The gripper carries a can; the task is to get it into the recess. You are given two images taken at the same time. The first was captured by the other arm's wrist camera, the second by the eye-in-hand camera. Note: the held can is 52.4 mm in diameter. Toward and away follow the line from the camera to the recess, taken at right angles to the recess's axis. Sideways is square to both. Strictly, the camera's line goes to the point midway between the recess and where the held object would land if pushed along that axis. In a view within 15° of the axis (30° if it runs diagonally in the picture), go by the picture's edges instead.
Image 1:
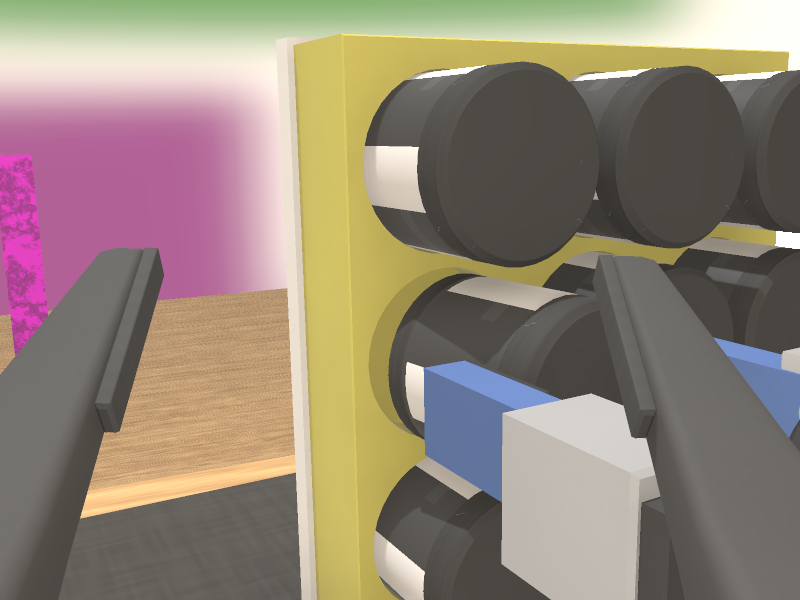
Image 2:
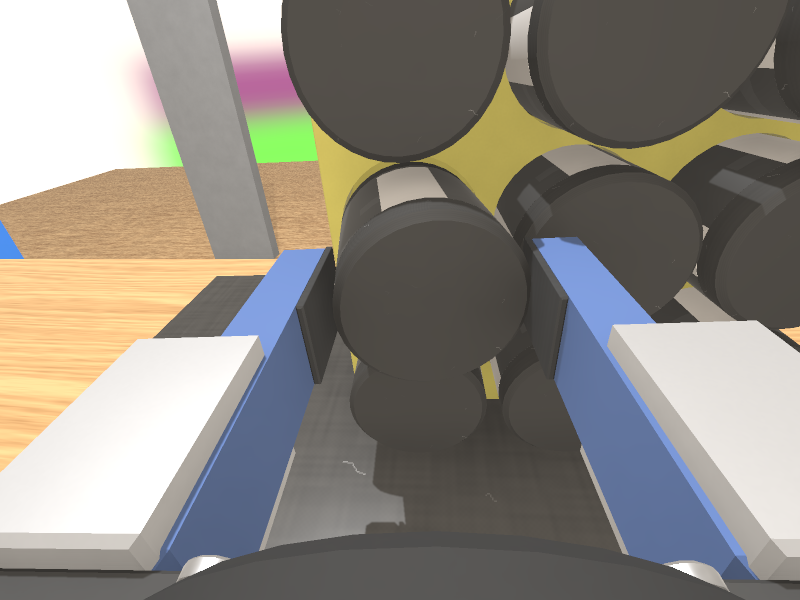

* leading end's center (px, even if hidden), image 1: (453, 357)
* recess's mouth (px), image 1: (445, 353)
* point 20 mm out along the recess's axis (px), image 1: (483, 368)
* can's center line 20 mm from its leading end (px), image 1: (499, 372)
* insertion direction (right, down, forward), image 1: [-0.49, -0.16, 0.85]
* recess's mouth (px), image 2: (411, 227)
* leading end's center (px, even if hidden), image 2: (410, 232)
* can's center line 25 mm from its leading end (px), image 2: (419, 260)
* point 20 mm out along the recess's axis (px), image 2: (410, 248)
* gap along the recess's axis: 4.6 mm
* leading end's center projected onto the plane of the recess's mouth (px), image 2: (411, 228)
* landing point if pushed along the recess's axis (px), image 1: (445, 354)
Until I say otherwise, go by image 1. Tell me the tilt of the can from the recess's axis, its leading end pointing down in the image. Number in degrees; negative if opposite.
+3
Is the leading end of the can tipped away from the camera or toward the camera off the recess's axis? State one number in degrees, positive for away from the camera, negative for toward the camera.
-7
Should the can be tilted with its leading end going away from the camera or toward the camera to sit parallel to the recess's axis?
away
